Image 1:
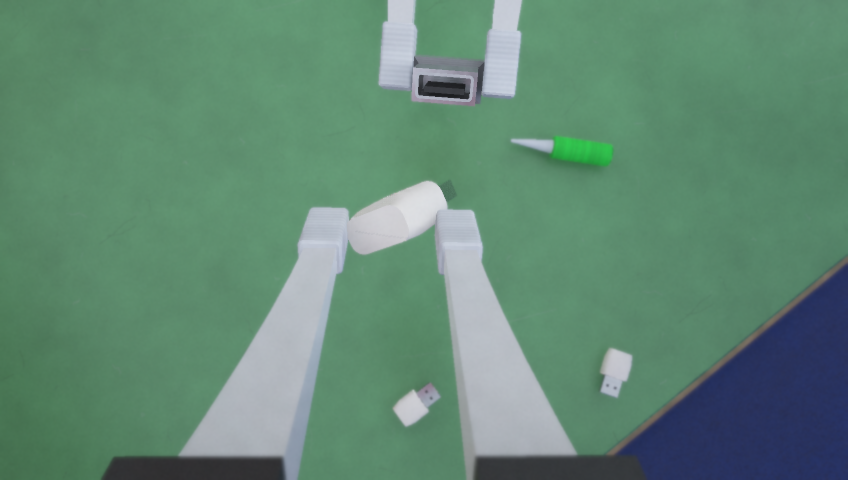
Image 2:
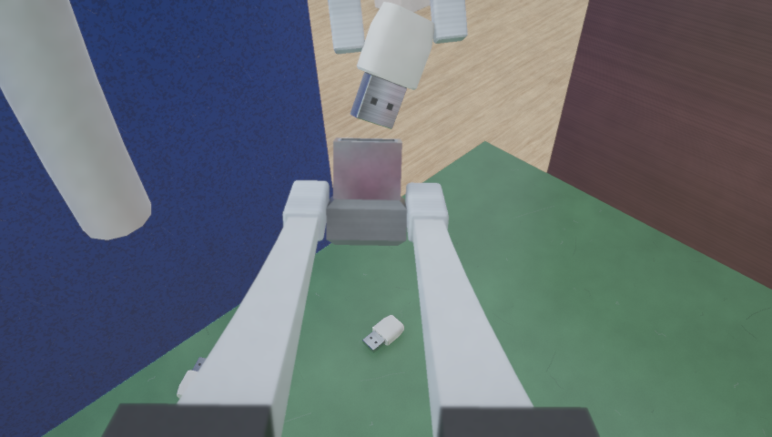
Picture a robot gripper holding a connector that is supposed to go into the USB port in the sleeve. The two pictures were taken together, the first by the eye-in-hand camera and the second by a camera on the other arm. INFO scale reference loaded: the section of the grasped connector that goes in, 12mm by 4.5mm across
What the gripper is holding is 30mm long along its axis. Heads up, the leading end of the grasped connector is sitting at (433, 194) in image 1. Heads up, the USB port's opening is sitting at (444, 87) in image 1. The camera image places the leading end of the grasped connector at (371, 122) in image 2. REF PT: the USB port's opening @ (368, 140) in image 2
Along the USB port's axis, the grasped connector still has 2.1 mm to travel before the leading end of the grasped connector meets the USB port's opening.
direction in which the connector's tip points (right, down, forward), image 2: [-0.35, 0.91, 0.24]
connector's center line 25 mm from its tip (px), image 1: (387, 223)
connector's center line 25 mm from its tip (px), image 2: (403, 31)

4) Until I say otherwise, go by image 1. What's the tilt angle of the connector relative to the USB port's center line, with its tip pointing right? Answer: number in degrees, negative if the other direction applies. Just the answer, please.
+19

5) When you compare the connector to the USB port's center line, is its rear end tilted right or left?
left
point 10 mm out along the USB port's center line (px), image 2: (368, 94)

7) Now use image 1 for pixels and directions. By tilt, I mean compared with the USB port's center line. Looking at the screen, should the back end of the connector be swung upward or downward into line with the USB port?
downward

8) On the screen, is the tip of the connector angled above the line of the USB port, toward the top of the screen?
No
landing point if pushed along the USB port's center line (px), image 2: (371, 129)

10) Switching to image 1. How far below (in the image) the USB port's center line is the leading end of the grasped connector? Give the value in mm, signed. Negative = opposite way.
+26.0
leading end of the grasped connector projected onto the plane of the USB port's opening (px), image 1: (434, 192)

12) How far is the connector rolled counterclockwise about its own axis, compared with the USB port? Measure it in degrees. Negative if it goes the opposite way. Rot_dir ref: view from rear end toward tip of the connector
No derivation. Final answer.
+30

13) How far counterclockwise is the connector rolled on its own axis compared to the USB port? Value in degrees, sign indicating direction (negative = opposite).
+30
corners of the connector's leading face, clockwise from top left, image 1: (410, 194), (450, 178), (457, 195), (417, 210)

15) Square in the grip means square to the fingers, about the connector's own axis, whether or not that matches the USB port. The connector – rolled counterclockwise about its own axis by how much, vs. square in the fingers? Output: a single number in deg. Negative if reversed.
+27

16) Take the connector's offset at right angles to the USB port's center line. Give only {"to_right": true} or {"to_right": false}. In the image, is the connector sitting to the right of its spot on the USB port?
{"to_right": false}

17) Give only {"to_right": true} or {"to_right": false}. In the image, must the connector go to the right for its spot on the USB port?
{"to_right": true}
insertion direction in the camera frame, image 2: [-0.02, 0.97, 0.26]
